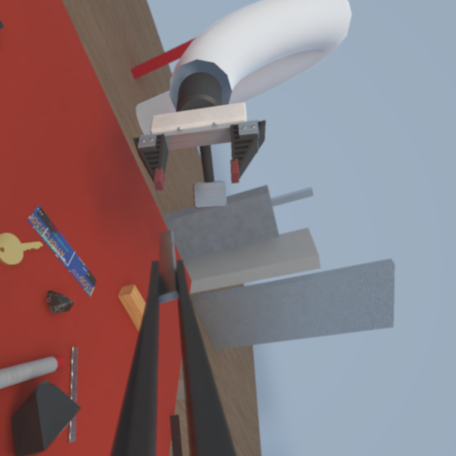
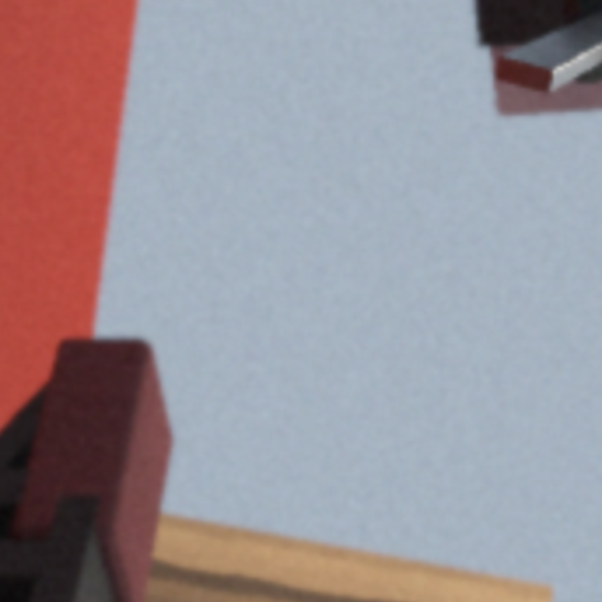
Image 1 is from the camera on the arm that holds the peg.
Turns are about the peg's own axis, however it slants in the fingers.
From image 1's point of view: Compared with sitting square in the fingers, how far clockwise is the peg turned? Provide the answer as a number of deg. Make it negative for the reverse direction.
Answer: -18
